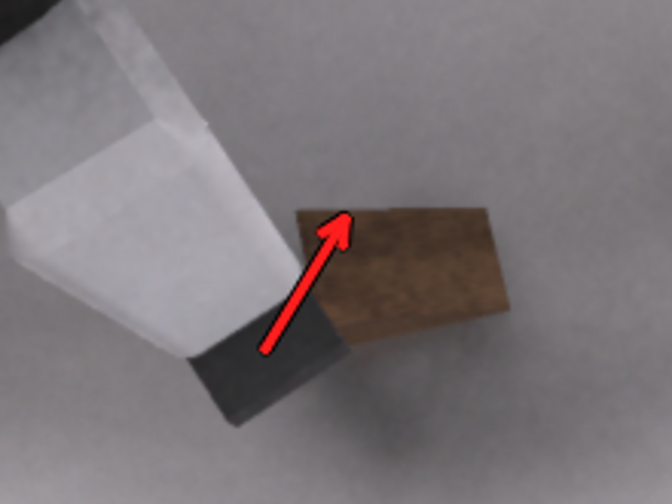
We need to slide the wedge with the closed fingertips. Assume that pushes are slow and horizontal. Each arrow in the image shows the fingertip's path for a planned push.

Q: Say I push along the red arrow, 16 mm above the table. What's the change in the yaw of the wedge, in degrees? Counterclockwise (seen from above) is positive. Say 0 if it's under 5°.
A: -22
